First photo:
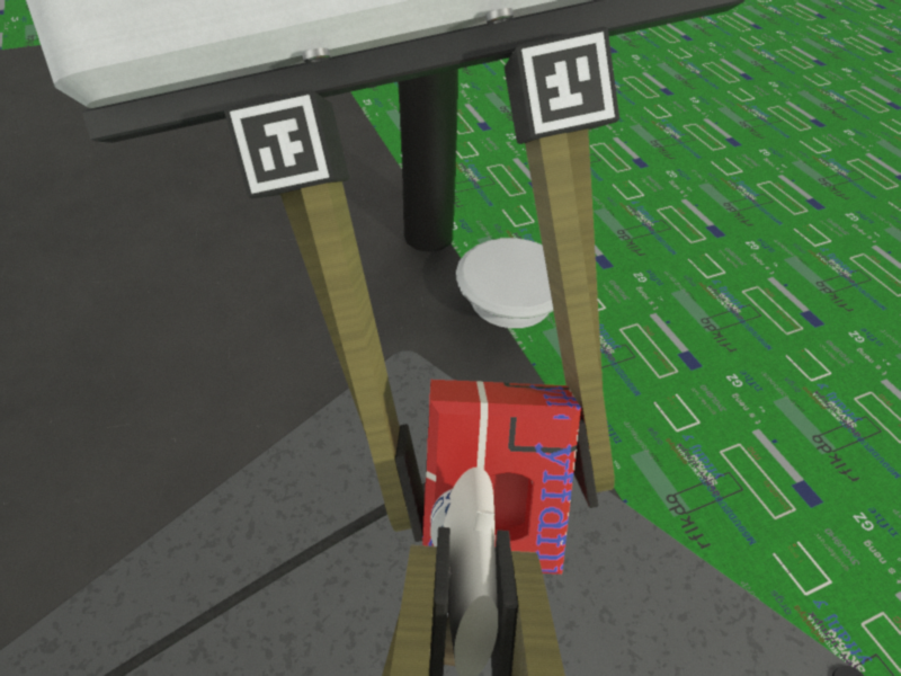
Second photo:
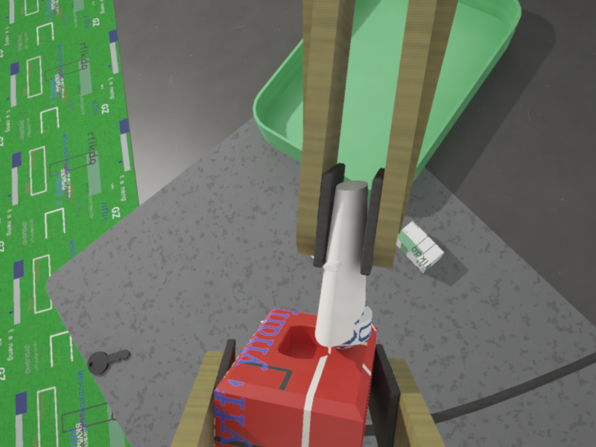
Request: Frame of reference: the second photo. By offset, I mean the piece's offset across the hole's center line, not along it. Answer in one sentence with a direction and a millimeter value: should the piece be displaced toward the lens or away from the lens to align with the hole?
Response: It should be displaced 1 mm away from the lens.

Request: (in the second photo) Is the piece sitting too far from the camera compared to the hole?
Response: No

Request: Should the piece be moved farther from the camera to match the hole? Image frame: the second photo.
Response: Yes

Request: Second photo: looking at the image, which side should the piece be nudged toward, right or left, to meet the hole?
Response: left

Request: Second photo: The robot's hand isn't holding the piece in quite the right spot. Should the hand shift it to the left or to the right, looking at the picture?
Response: It should shift it to the left.

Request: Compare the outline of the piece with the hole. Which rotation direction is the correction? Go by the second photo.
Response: Counterclockwise

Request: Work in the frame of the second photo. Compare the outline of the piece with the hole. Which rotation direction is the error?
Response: Clockwise

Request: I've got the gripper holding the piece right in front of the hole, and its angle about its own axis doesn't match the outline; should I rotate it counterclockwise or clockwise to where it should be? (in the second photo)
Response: Rotate it 8° counterclockwise.
